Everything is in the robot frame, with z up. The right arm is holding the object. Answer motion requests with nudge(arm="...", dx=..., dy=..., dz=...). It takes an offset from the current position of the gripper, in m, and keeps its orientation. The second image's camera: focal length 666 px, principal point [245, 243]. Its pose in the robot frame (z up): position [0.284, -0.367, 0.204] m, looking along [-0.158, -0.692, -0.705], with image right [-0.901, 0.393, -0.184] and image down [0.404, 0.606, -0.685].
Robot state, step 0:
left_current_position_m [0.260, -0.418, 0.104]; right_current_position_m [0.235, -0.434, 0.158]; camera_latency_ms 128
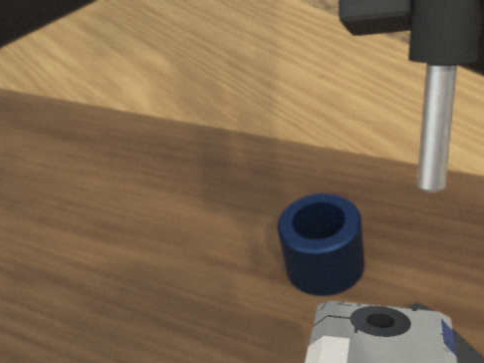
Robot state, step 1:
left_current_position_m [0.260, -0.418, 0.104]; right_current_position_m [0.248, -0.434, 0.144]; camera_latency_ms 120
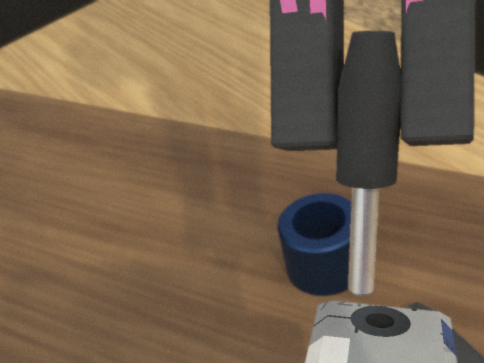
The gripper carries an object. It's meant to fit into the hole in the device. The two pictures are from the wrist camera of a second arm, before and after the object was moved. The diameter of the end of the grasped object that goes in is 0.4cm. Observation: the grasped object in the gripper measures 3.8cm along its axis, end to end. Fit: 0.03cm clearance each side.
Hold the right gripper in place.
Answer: nudge(arm="right", dx=0.000, dy=0.000, dz=0.000)
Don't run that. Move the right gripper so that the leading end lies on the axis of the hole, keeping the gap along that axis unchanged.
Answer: nudge(arm="right", dx=-0.004, dy=0.000, dz=-0.001)
